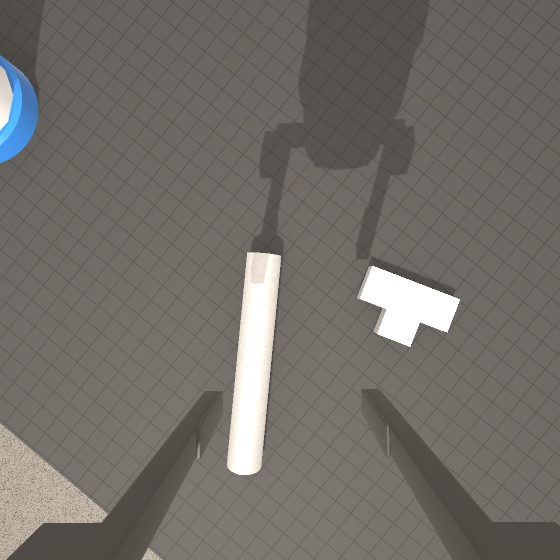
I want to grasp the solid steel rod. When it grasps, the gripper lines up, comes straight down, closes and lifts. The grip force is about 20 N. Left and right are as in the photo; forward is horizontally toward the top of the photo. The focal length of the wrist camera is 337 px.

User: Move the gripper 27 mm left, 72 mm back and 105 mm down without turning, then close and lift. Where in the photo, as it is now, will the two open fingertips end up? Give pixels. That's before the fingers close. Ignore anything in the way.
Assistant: (215, 446) and (298, 445)

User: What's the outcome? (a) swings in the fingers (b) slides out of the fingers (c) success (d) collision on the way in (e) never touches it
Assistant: a
